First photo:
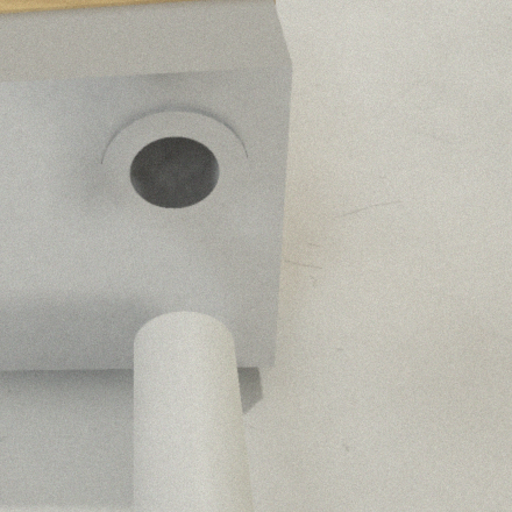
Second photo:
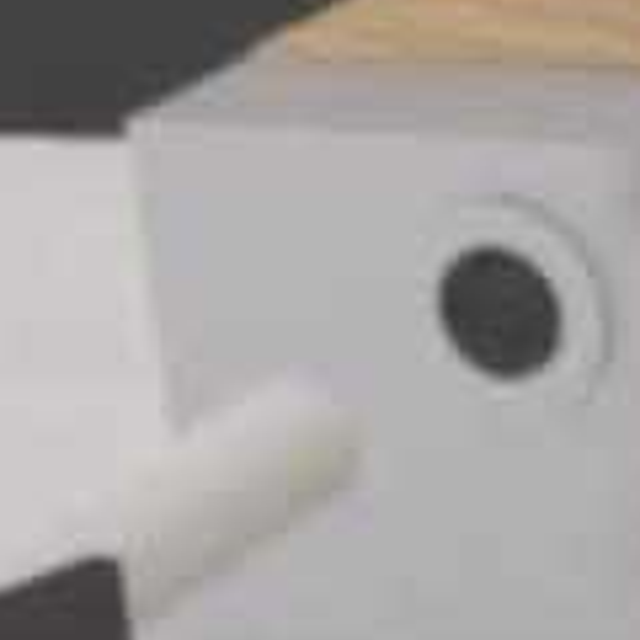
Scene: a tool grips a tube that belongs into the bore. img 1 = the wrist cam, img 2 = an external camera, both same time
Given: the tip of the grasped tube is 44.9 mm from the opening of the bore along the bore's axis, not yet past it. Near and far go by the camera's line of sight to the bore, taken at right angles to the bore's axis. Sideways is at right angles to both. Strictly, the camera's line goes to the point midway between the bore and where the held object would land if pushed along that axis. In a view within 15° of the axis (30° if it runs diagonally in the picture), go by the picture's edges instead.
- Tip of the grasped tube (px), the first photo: x=183, y=346
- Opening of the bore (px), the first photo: x=174, y=173
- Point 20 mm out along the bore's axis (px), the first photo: x=178, y=240
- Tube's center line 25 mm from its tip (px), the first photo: x=192, y=491
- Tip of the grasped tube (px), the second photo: x=299, y=442
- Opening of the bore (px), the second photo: x=500, y=313
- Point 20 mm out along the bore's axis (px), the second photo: x=414, y=368
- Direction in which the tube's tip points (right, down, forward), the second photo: [0.36, -0.29, 0.89]
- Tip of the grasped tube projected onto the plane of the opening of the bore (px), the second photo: x=499, y=313
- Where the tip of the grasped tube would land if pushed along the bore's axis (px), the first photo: x=173, y=173
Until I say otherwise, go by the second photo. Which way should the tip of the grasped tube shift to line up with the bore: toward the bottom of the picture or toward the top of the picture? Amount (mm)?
0 mm
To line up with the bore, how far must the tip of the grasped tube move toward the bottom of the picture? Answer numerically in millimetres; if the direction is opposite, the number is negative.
0
